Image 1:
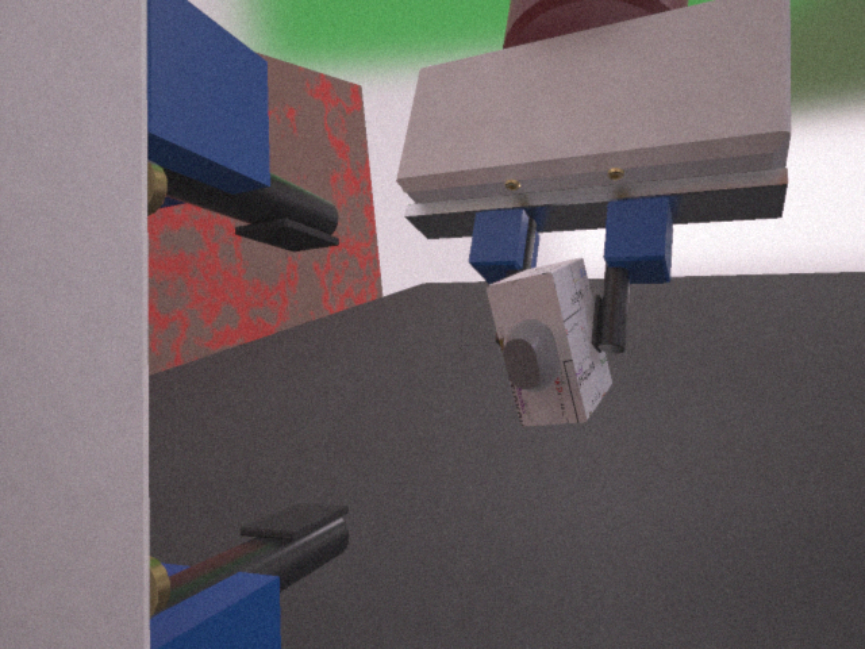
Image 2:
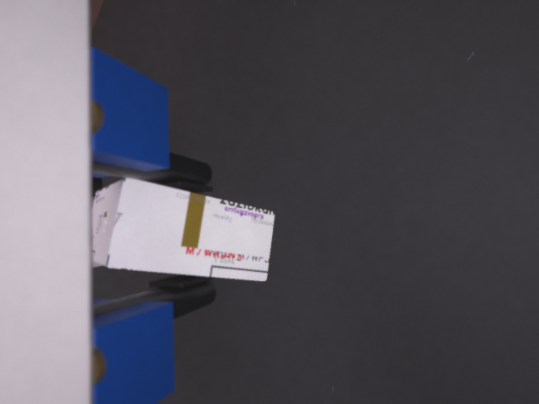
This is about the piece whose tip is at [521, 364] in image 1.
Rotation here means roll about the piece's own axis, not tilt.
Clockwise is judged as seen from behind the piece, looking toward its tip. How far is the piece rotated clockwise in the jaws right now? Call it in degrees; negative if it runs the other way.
11

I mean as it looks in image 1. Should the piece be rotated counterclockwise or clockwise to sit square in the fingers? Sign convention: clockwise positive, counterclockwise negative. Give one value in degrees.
11

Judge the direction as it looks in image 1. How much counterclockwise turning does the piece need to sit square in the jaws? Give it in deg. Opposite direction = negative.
-11

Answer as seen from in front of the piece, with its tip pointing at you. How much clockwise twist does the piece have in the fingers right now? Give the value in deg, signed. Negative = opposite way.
-11
